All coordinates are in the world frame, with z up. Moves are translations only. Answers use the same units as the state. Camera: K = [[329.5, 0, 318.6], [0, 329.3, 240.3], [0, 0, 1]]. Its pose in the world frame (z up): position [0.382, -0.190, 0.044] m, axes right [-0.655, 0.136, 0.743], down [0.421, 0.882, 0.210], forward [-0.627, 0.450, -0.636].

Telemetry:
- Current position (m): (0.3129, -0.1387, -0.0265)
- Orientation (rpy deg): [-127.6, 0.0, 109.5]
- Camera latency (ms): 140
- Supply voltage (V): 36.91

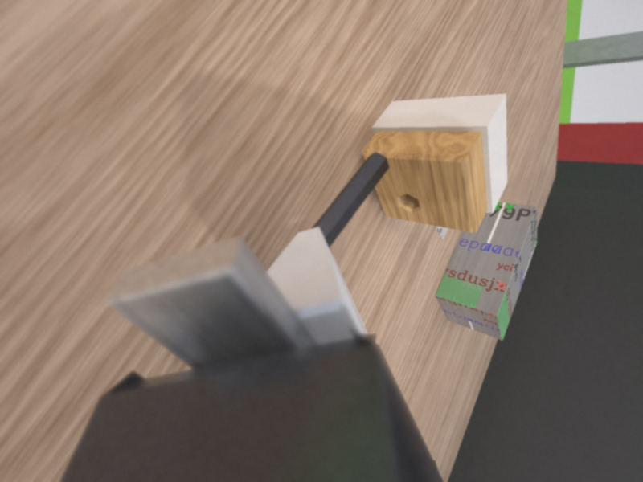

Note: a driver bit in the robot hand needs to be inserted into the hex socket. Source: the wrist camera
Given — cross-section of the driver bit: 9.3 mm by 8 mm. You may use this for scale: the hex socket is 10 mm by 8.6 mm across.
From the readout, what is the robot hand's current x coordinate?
0.3129 m
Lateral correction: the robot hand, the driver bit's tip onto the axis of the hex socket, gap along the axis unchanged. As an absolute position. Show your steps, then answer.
Now at (0.3129, -0.1387, -0.0265)
Move by (-0.0128, 0.0287, 0.0008)
x: 0.3129 - 0.0128 = 0.3001
y: -0.1387 + 0.0287 = -0.1100
z: -0.0265 + 0.0008 = -0.0257
=> (0.3001, -0.1100, -0.0257)
